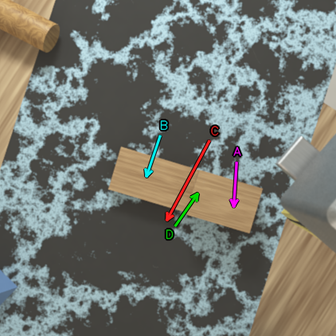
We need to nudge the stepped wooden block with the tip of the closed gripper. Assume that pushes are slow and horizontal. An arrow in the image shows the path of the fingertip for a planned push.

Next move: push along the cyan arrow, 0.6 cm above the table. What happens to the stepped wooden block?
It slides, and turns counterclockwise by about 20° (seen from above).
